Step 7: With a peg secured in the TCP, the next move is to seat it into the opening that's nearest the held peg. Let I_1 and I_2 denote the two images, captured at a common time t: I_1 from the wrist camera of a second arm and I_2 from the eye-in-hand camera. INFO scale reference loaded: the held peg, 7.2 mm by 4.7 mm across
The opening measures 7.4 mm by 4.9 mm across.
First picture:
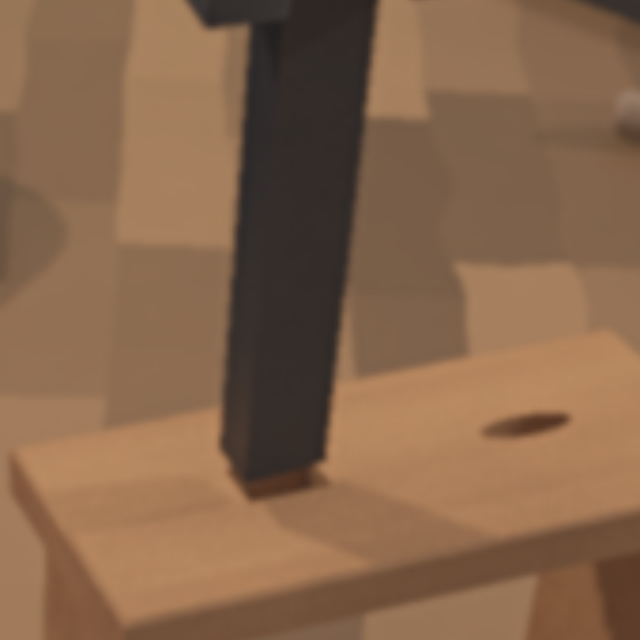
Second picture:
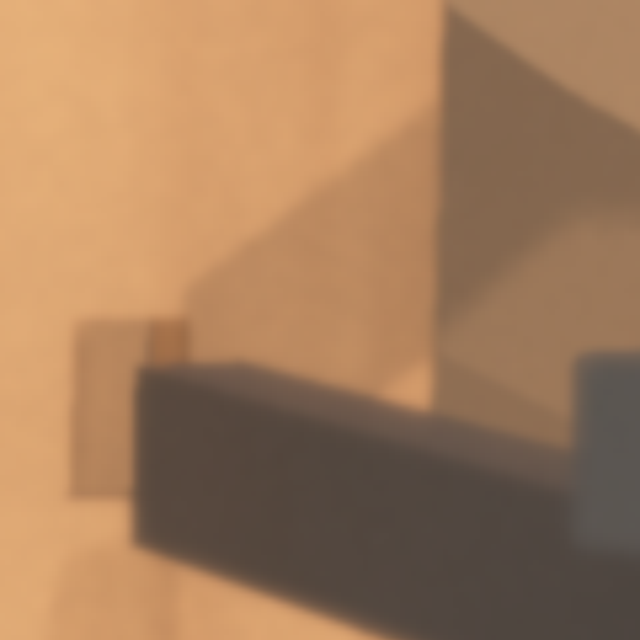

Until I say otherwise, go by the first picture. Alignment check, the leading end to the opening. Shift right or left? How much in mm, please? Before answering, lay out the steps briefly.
Leading end at (271, 458), opening at (278, 477)
Gap along the axis ≈ 3.0 mm
Pushed straight in, it lands at (268, 489)
Its miss has a component of 8.7 px left
Scale that way ≈ 12.54 px/mm
Offset = 8.7 / 12.54 = 0.7 mm
Answer: right, 0.7 mm
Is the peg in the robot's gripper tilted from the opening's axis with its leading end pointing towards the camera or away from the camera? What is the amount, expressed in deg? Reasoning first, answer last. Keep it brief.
If it were straight, the peg would be seen about 56° from end-on
It's seen about 50° from end-on
Its rear end leans 56 - 50 = 6° towards the camera, so its leading end points away from the camera
Answer: away, 6°
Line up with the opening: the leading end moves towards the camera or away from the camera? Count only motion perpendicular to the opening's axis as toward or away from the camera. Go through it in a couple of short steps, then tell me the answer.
The first picture: leading end at (271, 458), opening at (278, 477)
The second picture: leading end at (184, 451), opening at (129, 408)
Let g be the gap along the axis, d the offset away from the first picture's camera, and s the offset to the right in the first picture
s ≈ -0.7 mm
In the first picture it looks 1.4 mm out along the axis: 0.82 g + 0.57 d = 1.4
In the second picture it looks 2.5 mm out along the axis: 0.34 g - 0.9 d + 0.27 s = 2.5
Solving: g = 3.0 mm, d = -1.9 mm
Answer: away
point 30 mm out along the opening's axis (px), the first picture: (315, 138)
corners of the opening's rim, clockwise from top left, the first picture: (224, 469), (306, 452), (333, 485), (249, 503)
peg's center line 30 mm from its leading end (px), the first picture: (302, 130)
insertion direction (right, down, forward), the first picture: [0.01, 0.77, 0.63]
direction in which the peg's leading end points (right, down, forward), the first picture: [0.04, 0.71, 0.70]
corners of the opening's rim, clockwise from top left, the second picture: (73, 317), (190, 317), (185, 499), (67, 501)
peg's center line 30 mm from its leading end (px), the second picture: (555, 571)
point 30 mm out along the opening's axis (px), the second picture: (423, 473)
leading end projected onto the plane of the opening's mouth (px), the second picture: (158, 445)
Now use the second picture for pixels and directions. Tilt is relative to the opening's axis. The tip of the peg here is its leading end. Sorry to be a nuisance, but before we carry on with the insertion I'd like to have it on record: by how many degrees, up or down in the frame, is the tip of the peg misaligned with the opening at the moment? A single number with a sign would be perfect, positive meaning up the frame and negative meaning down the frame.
+2°
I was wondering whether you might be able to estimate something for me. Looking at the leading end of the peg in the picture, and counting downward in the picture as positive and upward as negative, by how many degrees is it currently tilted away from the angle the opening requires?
-2°
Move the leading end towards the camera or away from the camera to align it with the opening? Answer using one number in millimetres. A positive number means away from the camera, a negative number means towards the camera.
-1.6
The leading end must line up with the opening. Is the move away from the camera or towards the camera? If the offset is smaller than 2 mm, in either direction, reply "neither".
neither
